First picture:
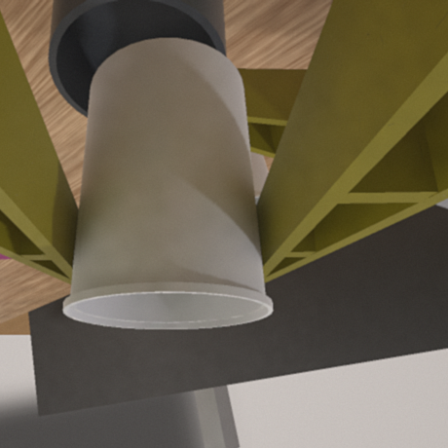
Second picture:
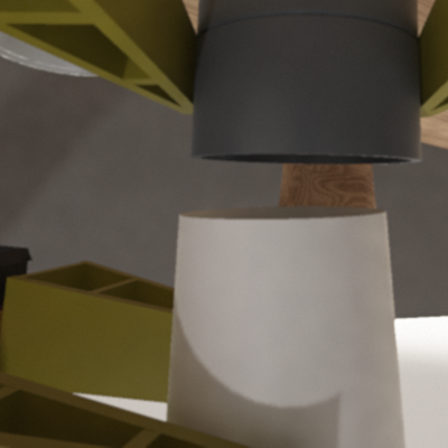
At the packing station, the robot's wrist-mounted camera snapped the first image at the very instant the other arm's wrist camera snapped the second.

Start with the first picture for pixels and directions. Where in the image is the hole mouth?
(138, 76)
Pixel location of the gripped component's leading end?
(166, 101)
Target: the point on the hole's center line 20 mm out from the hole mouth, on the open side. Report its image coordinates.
(137, 130)
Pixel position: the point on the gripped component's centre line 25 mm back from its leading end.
(167, 176)
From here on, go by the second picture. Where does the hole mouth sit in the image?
(305, 160)
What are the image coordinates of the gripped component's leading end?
(283, 211)
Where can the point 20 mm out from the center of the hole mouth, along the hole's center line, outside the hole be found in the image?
(304, 243)
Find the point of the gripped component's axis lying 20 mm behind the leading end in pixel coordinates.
(284, 304)
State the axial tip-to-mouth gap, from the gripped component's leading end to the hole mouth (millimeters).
12
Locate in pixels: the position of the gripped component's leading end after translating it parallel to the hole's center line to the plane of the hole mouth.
(284, 158)
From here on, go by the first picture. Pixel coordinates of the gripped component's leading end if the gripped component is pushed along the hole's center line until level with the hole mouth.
(166, 69)
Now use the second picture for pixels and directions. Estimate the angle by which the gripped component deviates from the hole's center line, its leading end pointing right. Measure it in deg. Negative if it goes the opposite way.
-1.8
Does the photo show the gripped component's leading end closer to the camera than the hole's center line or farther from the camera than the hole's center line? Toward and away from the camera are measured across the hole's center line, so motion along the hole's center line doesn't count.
closer
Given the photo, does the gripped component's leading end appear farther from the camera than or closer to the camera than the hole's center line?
closer
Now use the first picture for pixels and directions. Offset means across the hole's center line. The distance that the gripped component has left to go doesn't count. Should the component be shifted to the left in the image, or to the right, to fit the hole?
It should be shifted to the left.
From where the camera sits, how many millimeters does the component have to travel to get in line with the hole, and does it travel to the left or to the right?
9 mm, to the left
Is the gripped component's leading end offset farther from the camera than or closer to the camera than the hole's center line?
closer
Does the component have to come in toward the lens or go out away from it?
out
